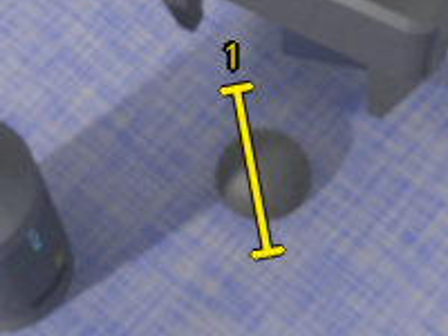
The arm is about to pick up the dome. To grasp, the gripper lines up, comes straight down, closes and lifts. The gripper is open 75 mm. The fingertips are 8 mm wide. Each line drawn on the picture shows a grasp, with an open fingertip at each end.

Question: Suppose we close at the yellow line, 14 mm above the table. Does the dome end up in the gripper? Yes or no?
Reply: No
